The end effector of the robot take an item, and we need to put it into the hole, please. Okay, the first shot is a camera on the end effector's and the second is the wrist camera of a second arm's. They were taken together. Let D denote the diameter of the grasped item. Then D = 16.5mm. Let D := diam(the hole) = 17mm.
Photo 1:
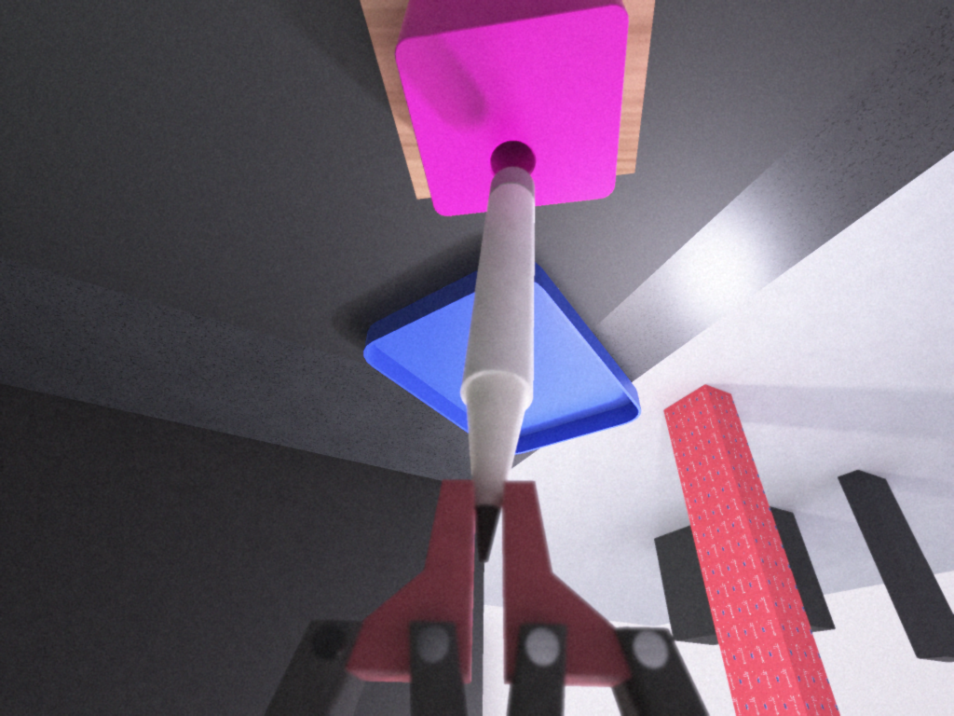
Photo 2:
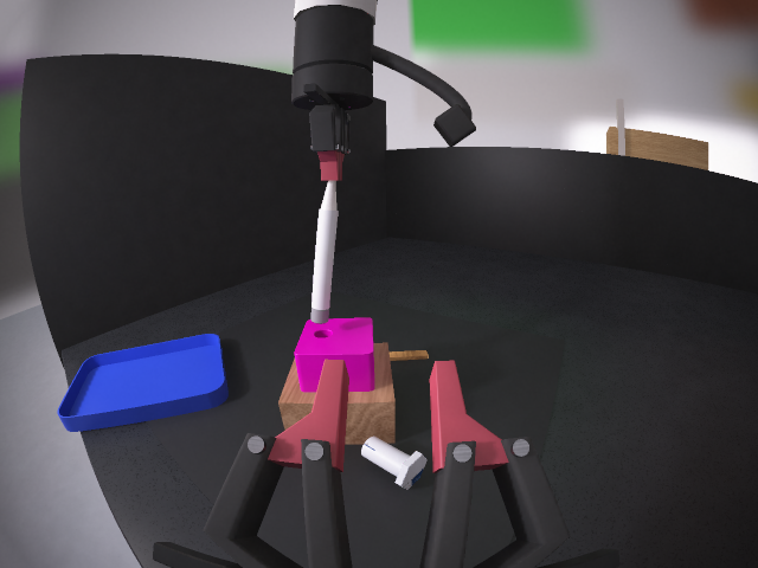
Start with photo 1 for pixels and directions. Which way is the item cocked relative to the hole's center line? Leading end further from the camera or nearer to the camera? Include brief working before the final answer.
Leading end at [512, 187]
50 mm back along its center line: [506, 265]
If it were straight, that would be at [516, 283]
The difference has a component of 17.3 px nearer to the camera
At about 2.42 px/mm, that's 17.3 / 2.42 = 7.1 mm
Its back end leans asin(7.1 / 50) = 8° that way, so its leading end points further from the camera
So: further

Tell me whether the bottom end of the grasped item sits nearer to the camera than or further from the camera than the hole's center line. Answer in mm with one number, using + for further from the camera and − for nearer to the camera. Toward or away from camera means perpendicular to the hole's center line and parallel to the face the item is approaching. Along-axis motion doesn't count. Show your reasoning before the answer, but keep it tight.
Photo 1: leading end at [512, 187], hole at [512, 162]
Photo 2: leading end at [319, 320], hole at [323, 333]
Let g be the gap along the axis, d the offset away from photo 1's camera, and s the offset to the right in photo 1
s ≈ -0.2 mm
In photo 1 it looks 8.7 mm out along the axis: 0.52 g + 0.85 d = 8.7
In photo 2 it looks 11.9 mm out along the axis: 0.9 g + 0.1 d - 0.43 s = 11.9
Solving: g = 12.9 mm, d = 2.4 mm
So: 2.4

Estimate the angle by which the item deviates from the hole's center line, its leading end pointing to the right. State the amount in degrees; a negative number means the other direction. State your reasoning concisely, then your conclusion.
Leading end at [512, 187]
50 mm back along its center line: [506, 265]
If it were straight, that would be at [516, 283]
The difference has a component of 8.7 px to the left
At about 3.29 px/mm, that's 8.7 / 3.29 = 2.6 mm
Its back end leans asin(2.6 / 50) = 3° that way, so its leading end points to the right
So: 3

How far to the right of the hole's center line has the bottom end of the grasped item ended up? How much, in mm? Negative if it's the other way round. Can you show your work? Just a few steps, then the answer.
Leading end at [512, 187], hole at [512, 162]
Gap along the axis ≈ 13.0 mm
Pushed straight in, it lands at [511, 167]
Its miss has a component of 0.5 px to the left
Scale that way ≈ 2.61 px/mm
Offset = 0.5 / 2.61 = 0.2 mm
So: -0.2
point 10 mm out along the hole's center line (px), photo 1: [512, 177]
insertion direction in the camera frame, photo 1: [0.02, -0.80, 0.59]
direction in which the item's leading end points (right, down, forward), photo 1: [0.09, -0.71, 0.70]
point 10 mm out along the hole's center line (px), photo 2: [322, 323]
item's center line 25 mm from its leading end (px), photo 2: [321, 295]
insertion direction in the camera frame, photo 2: [0.02, 0.95, 0.31]
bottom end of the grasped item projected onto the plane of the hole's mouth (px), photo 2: [320, 333]

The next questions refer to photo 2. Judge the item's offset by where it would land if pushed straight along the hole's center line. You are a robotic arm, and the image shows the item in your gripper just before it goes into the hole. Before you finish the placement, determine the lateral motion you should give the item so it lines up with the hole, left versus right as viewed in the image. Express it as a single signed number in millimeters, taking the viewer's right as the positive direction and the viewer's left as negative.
+2.1 mm

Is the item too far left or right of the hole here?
left
